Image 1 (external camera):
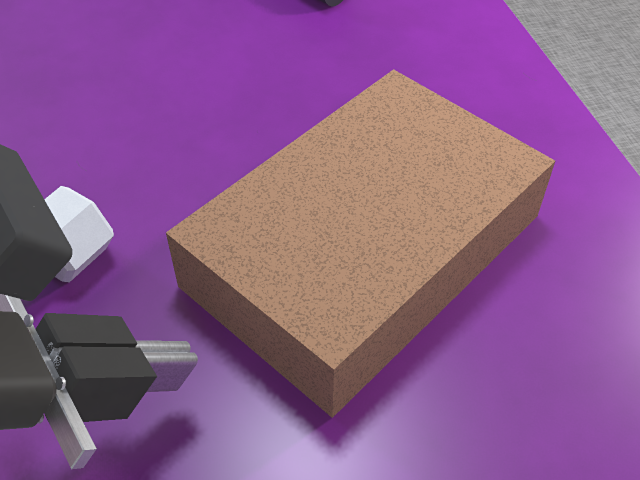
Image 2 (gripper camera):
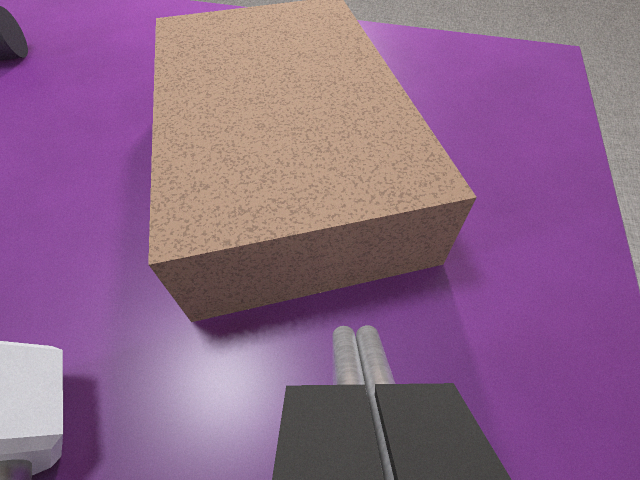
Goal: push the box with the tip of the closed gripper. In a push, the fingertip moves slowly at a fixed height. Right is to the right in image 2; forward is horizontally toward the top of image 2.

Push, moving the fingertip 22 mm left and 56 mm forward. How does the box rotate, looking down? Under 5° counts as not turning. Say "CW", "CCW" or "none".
none

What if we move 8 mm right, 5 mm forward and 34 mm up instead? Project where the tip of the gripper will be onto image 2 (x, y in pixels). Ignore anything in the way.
(396, 292)

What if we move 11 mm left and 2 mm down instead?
(320, 358)

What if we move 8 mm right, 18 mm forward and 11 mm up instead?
(378, 289)

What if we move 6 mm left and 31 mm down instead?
(334, 383)
